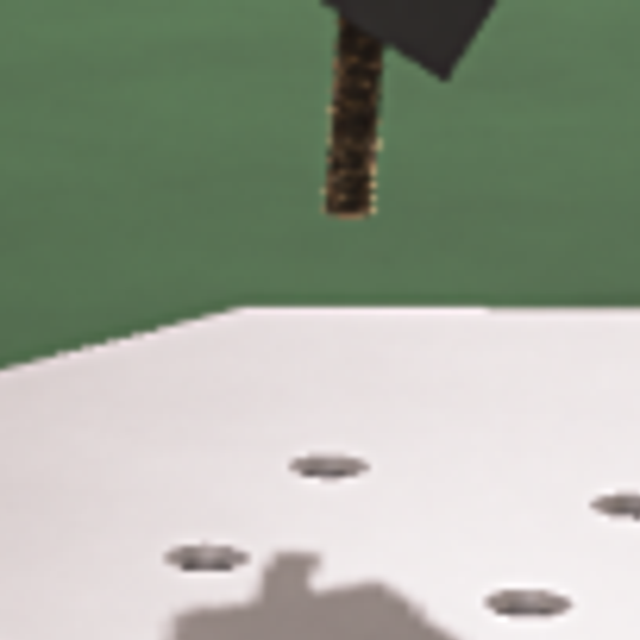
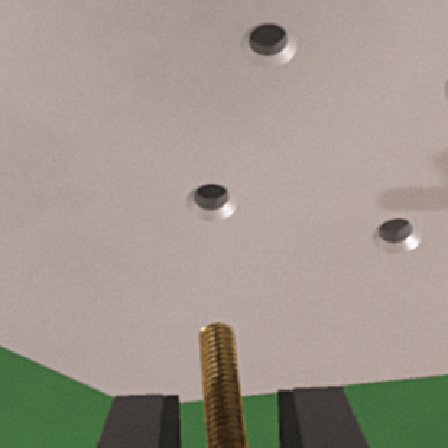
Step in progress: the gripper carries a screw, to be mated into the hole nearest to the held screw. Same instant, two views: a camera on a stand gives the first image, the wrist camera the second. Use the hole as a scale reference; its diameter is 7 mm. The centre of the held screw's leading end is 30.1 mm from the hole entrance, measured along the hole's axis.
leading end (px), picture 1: (347, 212)
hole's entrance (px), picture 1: (328, 466)
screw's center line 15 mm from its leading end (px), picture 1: (357, 79)
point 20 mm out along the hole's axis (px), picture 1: (336, 299)
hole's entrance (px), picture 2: (211, 202)
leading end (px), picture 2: (216, 334)
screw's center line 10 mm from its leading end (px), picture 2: (221, 388)
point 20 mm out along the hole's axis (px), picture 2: (214, 287)
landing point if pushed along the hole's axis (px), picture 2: (212, 199)
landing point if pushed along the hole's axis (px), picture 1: (334, 467)
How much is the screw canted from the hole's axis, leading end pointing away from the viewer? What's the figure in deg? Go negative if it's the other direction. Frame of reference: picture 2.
2
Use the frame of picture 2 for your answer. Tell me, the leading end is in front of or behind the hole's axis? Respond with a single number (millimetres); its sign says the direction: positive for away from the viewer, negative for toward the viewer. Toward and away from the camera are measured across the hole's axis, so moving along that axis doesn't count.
-0.8
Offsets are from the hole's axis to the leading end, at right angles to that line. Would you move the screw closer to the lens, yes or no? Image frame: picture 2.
No
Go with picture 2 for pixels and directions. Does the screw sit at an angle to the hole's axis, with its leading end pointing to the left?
yes
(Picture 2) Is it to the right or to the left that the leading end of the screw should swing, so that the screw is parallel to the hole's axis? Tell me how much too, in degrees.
3° right
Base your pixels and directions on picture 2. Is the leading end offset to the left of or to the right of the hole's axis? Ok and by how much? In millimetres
0.1 mm right
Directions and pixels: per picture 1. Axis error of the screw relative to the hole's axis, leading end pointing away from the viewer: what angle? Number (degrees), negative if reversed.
3
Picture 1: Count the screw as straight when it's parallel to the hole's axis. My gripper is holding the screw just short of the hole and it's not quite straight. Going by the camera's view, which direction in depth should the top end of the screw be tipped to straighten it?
Away from the camera
